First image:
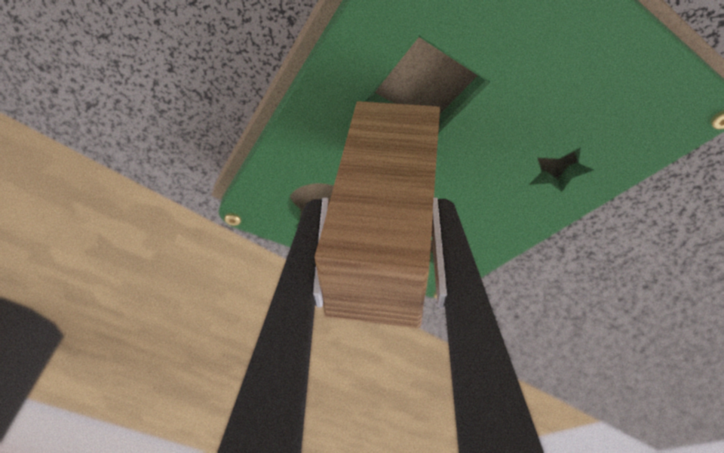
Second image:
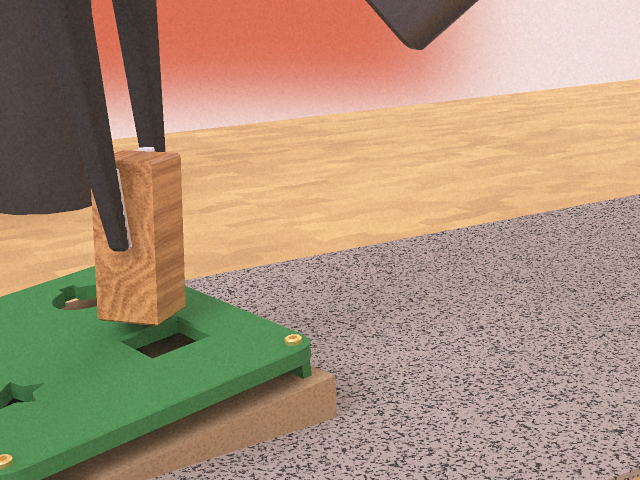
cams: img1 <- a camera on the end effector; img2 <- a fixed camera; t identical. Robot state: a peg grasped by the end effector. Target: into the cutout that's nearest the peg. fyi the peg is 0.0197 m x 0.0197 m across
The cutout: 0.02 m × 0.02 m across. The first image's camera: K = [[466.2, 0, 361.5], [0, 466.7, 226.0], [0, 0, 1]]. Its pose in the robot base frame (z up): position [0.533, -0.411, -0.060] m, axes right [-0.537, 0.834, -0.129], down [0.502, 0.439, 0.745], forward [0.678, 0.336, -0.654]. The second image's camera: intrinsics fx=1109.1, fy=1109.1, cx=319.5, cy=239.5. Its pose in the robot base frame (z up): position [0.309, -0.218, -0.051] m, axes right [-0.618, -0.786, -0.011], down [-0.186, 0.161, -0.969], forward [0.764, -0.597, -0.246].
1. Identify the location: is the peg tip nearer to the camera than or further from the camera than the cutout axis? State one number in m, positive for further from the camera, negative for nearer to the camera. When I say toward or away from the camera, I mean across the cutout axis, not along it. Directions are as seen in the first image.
0.0094

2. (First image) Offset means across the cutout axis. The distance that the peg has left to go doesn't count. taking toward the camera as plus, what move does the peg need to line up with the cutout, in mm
+9.4 mm

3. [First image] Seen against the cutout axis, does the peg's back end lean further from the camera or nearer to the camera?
Nearer

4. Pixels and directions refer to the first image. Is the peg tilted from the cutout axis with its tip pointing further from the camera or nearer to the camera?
Further

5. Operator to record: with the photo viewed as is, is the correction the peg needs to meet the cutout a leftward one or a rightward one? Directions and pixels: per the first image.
Rightward

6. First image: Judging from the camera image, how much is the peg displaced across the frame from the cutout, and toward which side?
7.8 mm toward the left

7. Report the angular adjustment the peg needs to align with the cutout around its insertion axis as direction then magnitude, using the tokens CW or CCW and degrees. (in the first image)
CW 34
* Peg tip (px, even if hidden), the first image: [396, 135]
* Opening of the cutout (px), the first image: [426, 92]
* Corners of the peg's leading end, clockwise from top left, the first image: [360, 102], [436, 107], [429, 165], [362, 160]
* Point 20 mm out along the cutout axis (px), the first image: [431, 150]
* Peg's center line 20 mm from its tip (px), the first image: [388, 190]
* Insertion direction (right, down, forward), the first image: [0.02, -0.79, 0.61]
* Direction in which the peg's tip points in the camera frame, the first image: [0.15, -0.74, 0.65]
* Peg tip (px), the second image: [142, 314]
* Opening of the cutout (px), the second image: [165, 336]
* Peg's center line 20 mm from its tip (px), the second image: [139, 250]
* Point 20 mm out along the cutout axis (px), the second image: [154, 273]
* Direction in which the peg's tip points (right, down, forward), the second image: [0.00, 0.97, 0.23]
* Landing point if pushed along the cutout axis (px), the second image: [144, 326]
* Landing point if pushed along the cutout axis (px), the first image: [396, 125]

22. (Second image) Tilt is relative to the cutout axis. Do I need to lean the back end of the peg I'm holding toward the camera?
Yes.

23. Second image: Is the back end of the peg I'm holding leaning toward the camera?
No.
